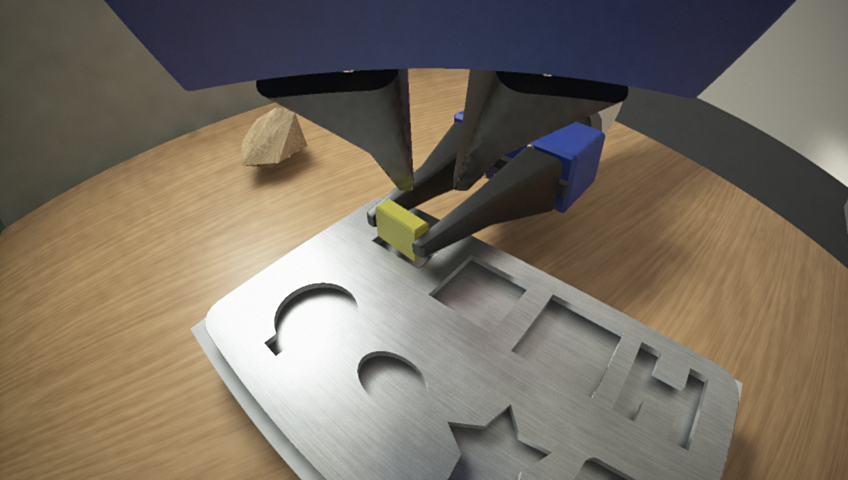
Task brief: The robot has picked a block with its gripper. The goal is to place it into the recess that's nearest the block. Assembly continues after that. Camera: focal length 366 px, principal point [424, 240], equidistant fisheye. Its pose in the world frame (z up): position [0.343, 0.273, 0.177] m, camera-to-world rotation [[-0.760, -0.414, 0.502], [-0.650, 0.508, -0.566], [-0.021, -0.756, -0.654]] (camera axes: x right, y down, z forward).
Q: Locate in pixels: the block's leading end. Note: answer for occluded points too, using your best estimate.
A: [401, 244]
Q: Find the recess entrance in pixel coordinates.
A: [404, 246]
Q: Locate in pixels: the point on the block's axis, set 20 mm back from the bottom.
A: [401, 215]
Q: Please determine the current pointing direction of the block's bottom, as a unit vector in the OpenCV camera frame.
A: [-0.02, 0.73, 0.68]
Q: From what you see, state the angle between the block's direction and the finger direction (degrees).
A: 90 degrees
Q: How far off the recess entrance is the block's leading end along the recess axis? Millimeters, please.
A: 2 mm
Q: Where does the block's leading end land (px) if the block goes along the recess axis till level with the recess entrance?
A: [402, 247]
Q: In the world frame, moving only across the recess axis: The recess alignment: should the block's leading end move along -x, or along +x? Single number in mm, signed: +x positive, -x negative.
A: 0
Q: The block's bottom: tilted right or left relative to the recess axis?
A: Left
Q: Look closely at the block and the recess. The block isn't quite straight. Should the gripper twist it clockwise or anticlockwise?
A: anticlockwise
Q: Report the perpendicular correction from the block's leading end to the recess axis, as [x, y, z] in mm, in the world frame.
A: [-0.5, -1.1, 0.0]
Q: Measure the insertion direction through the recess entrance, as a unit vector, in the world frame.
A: [0.00, 0.00, -1.00]
